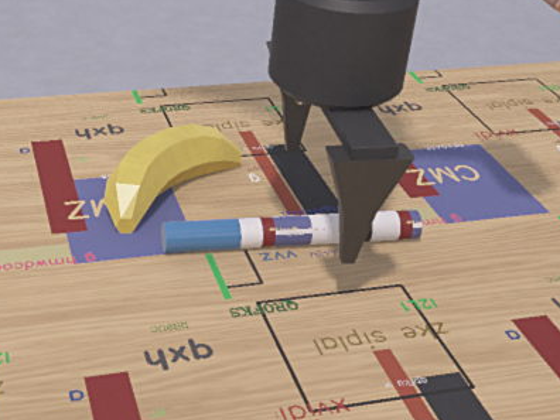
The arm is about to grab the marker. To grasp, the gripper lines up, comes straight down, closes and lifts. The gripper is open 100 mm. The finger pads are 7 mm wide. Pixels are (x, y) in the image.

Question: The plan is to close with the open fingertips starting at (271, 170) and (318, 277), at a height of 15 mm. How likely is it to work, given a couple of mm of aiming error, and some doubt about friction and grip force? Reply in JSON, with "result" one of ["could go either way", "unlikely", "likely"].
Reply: {"result": "unlikely"}
